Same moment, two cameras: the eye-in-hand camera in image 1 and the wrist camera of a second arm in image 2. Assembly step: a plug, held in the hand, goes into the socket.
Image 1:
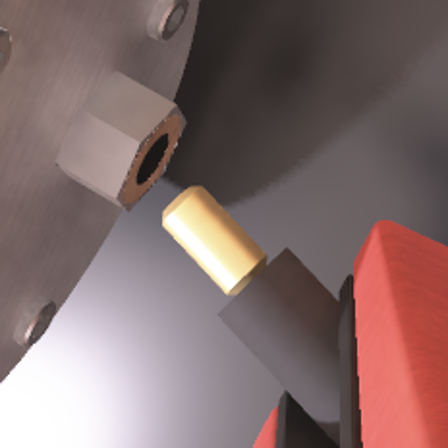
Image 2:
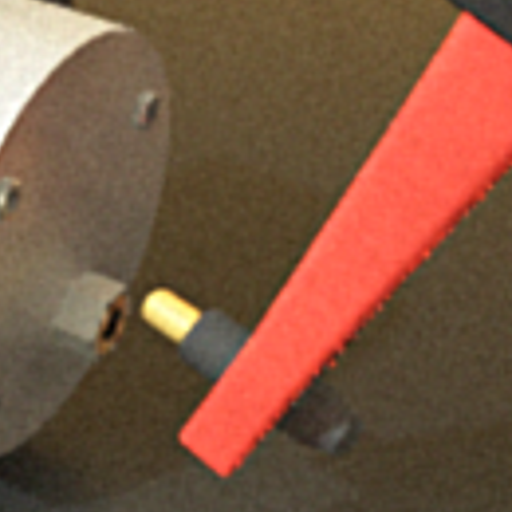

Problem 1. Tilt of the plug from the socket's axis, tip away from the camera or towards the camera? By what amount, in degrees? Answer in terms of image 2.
15° away
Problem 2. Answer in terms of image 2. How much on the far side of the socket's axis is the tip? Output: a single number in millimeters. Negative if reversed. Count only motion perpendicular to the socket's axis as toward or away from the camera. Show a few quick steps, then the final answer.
Image 2: tip at (152, 303), socket at (112, 324)
Image 1: tip at (177, 199), socket at (152, 159)
Let g be the gap along the axis, d the offset away from image 2's camera, and s the offset downward in image 2
s ≈ -5.7 mm
In image 2 it looks 4.7 mm out along the axis: 0.94 g + 0.34 d + 0.01 s = 4.7
In image 1 it looks 2.3 mm across the axis (down is positive): -0.98 d + 0.18 s = 2.3
Solving: g = 6.3 mm, d = -3.4 mm
Answer: -3.4
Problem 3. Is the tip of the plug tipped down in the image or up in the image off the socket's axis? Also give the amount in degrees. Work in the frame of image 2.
10° up
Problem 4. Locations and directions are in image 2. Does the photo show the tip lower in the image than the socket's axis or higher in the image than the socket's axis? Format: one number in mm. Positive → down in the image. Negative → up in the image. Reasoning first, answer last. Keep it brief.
Tip at (152, 303), socket at (112, 324)
Gap along the axis ≈ 6.2 mm
Pushed straight in, it lands at (119, 289)
Its miss has a component of 35.1 px up in the image
Scale that way ≈ 6.19 px/mm
Offset = 35.1 / 6.19 = 5.7 mm
Answer: -5.7
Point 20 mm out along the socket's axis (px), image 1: (314, 252)
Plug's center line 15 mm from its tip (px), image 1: (280, 310)
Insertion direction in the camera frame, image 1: [-0.86, -0.46, 0.21]
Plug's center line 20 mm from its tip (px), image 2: (243, 365)
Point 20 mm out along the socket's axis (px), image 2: (220, 370)
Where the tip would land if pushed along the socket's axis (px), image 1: (125, 169)
